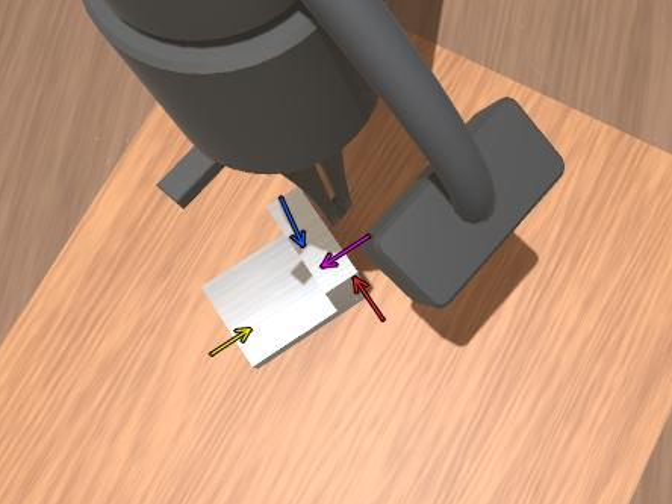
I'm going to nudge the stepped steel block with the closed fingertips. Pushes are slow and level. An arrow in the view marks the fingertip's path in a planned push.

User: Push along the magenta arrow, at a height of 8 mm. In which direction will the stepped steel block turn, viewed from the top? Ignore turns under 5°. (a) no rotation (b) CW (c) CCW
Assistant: a

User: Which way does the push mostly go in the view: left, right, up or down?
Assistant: left
